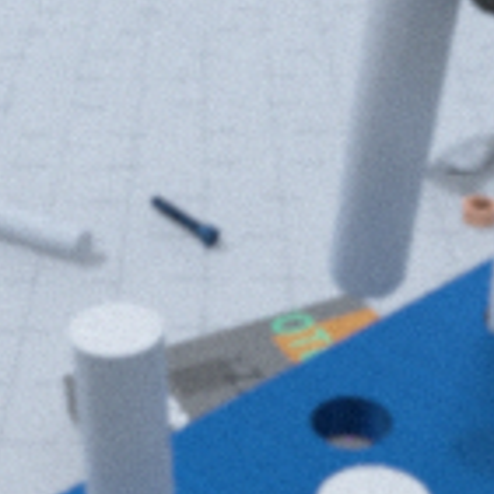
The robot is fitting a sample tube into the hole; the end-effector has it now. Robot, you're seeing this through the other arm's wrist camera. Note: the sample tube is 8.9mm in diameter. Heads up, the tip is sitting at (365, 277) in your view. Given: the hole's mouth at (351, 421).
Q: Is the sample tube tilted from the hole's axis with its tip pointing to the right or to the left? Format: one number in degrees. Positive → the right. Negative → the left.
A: -5
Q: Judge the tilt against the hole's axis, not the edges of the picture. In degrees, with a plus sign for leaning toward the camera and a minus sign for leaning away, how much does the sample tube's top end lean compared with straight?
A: +6°
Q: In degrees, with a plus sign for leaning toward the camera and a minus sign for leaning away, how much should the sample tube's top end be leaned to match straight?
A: -6°
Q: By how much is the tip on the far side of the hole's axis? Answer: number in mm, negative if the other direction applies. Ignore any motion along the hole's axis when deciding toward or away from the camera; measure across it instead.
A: 0.9
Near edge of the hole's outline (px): (349, 447)
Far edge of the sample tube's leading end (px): (366, 256)
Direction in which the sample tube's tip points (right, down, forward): [-0.07, 0.74, 0.67]
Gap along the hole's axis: 20.2 mm
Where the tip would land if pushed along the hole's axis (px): (357, 417)
